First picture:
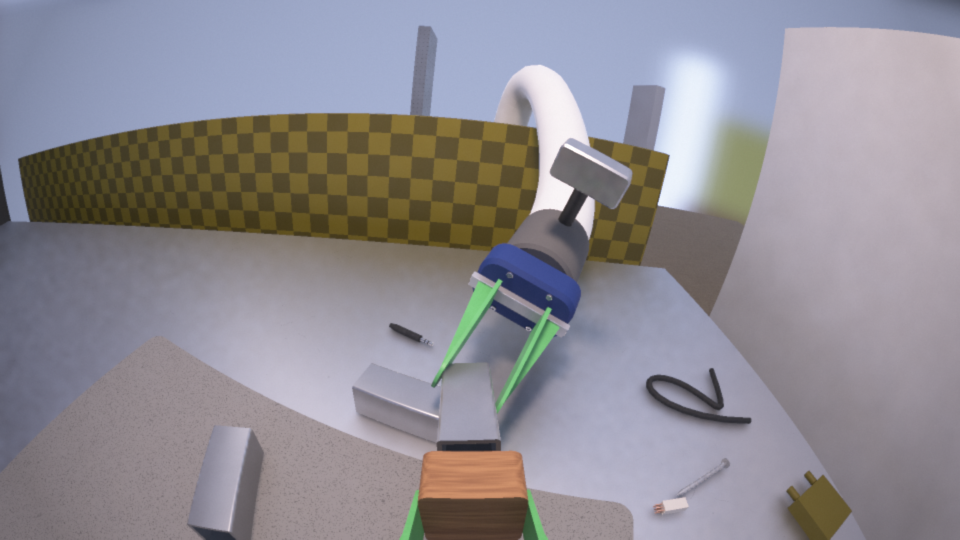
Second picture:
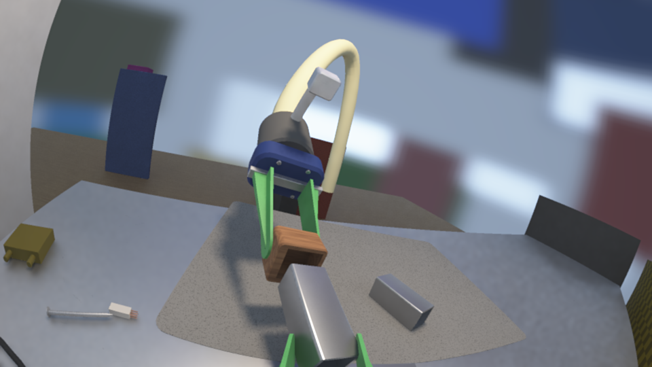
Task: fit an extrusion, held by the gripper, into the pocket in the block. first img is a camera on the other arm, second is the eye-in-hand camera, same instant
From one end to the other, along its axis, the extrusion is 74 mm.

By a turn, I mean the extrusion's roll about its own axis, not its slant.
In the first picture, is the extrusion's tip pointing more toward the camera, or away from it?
toward
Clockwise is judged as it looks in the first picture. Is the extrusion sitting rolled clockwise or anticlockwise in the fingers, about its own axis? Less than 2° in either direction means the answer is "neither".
anticlockwise
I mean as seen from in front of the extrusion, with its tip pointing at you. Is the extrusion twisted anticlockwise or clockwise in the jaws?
anticlockwise
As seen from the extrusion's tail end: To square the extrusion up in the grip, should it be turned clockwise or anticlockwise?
anticlockwise
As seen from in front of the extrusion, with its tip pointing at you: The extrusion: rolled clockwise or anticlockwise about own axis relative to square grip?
anticlockwise
